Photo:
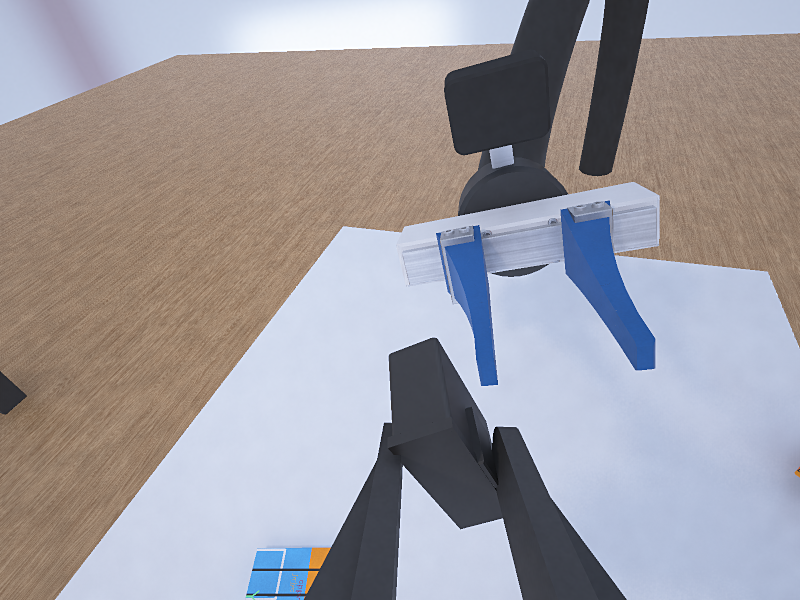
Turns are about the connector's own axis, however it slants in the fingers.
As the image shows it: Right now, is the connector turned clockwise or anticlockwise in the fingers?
anticlockwise

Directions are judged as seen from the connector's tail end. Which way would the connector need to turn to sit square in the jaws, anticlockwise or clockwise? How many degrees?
25° clockwise
